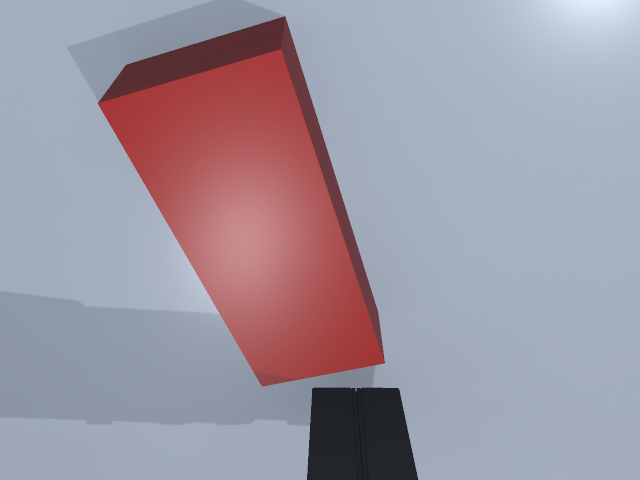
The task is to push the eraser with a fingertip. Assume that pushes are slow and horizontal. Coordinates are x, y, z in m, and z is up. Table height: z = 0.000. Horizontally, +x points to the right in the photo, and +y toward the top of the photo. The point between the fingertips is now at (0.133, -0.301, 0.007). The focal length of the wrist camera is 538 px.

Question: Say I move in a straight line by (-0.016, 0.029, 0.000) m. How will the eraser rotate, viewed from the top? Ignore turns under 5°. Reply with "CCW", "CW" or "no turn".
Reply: CW

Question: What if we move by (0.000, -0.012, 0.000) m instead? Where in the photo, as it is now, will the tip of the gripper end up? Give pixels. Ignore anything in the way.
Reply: (350, 453)

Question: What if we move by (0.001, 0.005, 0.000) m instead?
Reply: (360, 407)

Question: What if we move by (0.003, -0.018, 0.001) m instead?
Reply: (362, 470)
